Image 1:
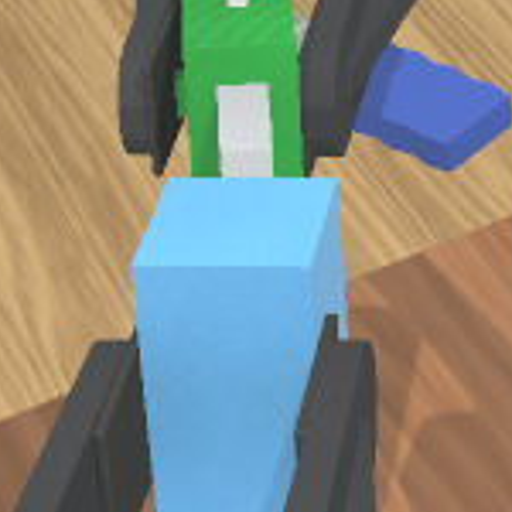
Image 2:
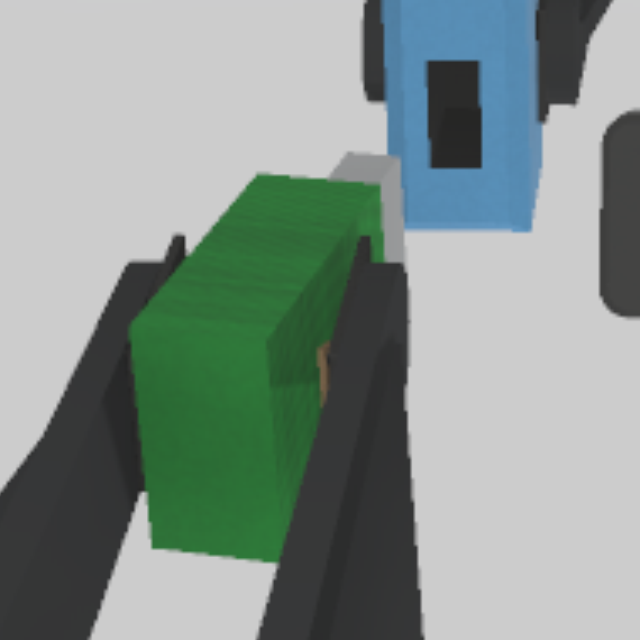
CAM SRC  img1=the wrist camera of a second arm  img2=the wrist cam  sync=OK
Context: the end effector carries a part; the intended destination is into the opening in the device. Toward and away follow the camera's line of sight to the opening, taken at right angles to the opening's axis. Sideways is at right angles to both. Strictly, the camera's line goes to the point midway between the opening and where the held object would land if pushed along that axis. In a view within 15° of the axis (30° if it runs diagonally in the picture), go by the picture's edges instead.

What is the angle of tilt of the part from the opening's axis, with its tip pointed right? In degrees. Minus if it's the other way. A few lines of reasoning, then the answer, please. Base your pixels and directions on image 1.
Tip at [249, 201]
30 mm back along its center line: [240, 59]
If it were straight, that would be at [301, 57]
The difference has a component of 56.7 px left
At about 10.17 px/mm, that's 56.7 / 10.17 = 5.6 mm
Its tail end leans asin(5.6 / 30) = 11° that way, so its tip points right
So: +11
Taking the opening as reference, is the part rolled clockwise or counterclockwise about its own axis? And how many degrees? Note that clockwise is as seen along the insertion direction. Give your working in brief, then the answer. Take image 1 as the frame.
Across its tip, its midline runs from [224, 203] to [274, 199]
Matched to the opening, that would run from [224, 203] to [273, 199]
So it's rolled about 1° counterclockwise
So: Counterclockwise, 1°
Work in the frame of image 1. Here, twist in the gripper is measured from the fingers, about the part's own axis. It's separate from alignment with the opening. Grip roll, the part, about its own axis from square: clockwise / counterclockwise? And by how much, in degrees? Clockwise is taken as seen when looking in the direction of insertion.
Counterclockwise, 1°
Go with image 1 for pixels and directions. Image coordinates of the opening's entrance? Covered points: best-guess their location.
[267, 308]
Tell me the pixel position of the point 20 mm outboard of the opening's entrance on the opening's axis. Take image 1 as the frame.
[304, 191]
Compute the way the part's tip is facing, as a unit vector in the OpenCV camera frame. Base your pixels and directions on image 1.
[0.19, 0.39, -0.90]
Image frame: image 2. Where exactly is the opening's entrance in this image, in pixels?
[454, 114]
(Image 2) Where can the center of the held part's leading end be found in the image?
[378, 208]
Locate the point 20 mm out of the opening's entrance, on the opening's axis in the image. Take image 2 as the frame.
[428, 218]
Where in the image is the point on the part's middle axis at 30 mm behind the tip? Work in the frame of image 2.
[244, 395]
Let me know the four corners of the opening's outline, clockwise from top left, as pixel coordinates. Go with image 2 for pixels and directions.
[426, 59], [479, 60], [482, 169], [429, 168]
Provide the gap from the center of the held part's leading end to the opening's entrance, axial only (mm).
17.7 mm
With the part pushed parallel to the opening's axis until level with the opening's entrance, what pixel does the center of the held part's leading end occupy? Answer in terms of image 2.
[405, 117]
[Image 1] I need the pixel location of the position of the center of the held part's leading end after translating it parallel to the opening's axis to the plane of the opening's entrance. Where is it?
[211, 304]
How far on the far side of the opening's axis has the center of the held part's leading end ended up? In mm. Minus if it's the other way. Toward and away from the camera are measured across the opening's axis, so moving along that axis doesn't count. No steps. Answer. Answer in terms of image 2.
+1.5
